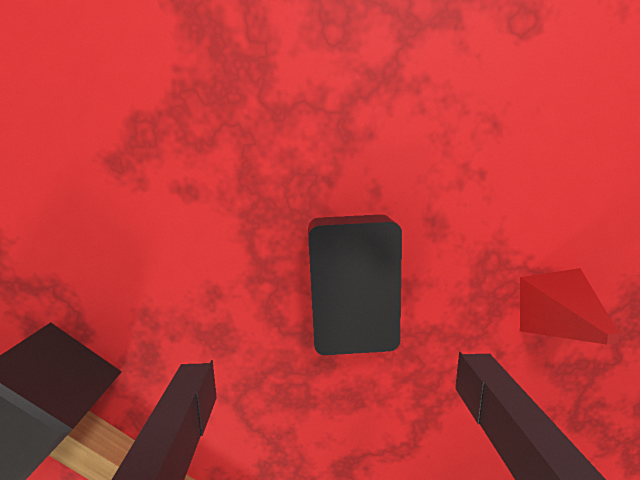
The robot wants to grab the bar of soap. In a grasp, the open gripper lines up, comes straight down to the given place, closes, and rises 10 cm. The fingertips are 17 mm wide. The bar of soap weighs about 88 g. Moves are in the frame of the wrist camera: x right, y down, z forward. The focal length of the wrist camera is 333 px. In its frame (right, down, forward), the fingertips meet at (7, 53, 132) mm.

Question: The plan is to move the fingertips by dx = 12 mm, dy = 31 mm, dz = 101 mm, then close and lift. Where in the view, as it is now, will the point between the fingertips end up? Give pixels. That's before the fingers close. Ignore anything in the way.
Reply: (347, 359)

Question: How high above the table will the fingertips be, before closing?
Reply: 5 mm

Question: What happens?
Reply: The fingers miss it, and close on air.

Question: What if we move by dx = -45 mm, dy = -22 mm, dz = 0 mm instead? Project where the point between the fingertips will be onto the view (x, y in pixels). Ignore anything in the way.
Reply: (223, 318)

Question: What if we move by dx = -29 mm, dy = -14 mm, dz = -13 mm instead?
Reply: (256, 349)

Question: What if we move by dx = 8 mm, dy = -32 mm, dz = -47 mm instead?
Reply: (378, 322)

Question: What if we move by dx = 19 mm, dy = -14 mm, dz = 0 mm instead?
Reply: (385, 339)

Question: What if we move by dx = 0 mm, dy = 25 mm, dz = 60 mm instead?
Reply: (331, 376)

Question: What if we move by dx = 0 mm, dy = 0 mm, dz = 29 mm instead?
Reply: (334, 350)

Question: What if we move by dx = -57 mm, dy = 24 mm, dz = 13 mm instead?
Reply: (203, 417)

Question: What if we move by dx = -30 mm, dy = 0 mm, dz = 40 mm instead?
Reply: (275, 343)
